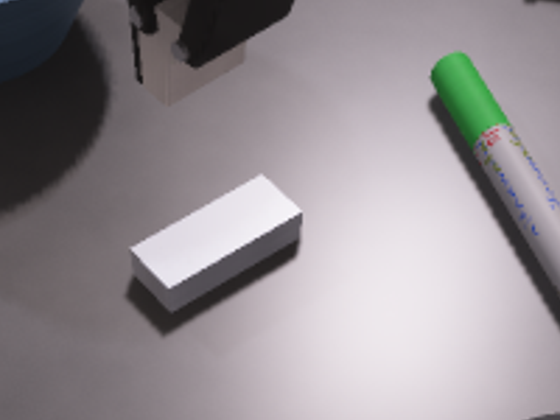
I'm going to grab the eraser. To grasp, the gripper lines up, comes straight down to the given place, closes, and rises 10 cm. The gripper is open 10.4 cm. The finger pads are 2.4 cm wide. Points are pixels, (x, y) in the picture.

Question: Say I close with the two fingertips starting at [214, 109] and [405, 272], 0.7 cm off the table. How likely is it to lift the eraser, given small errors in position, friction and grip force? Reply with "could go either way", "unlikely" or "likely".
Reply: could go either way
